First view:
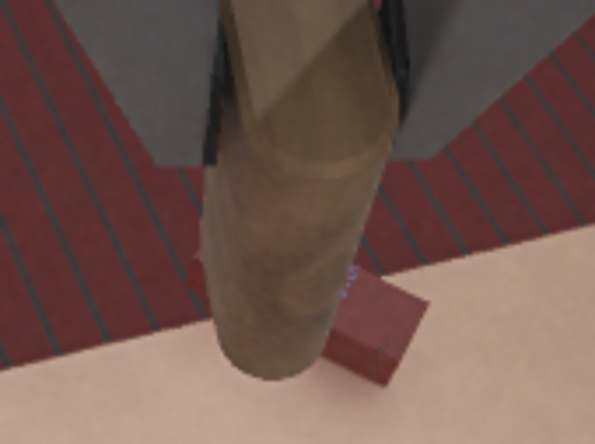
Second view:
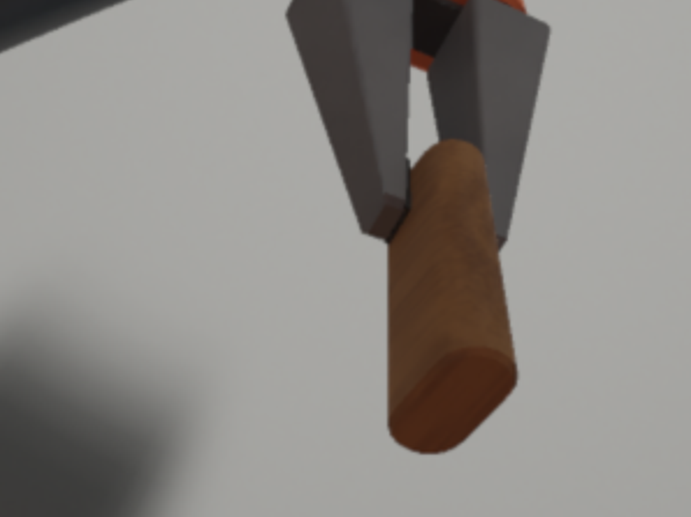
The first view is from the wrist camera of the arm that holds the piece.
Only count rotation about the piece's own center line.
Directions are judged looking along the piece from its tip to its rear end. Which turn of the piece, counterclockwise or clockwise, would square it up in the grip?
counterclockwise
